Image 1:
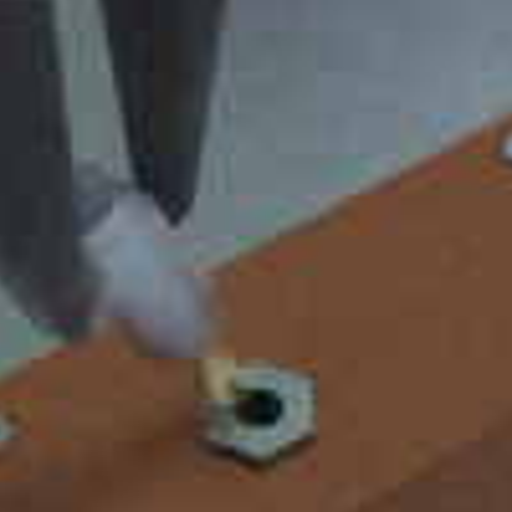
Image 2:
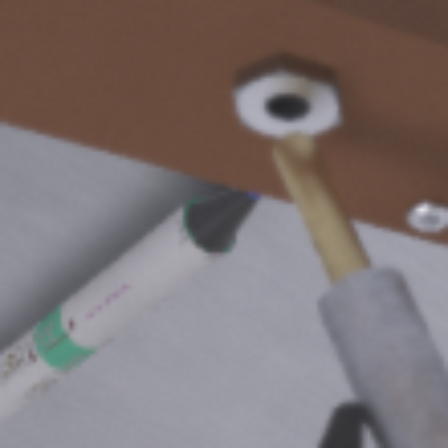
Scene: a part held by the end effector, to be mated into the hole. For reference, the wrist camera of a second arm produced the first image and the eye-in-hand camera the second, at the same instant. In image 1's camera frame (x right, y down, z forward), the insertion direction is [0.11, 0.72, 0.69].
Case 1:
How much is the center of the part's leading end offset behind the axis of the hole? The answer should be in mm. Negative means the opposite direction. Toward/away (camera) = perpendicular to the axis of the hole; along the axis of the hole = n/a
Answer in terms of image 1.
+2

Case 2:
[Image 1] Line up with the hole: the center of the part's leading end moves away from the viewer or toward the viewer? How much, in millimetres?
toward, 2 mm

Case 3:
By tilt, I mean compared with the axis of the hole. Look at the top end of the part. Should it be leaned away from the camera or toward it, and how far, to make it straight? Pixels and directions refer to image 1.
Away from the camera, 19 degrees

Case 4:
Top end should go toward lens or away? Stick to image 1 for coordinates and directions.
away

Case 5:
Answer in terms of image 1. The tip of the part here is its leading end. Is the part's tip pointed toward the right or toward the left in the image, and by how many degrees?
Toward the right, 12°

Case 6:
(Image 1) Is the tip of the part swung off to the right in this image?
Yes.
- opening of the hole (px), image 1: [259, 408]
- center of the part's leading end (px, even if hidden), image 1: [227, 384]
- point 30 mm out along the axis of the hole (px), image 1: [238, 160]
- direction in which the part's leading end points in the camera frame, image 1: [0.29, 0.42, 0.86]
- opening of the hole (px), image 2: [287, 107]
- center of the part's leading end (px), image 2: [290, 141]
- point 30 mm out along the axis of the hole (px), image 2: [269, 402]
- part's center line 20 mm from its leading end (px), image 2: [369, 313]
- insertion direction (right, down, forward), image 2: [-0.01, -0.85, 0.53]
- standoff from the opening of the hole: 2 mm
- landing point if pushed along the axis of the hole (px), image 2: [291, 126]
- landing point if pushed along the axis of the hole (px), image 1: [229, 397]
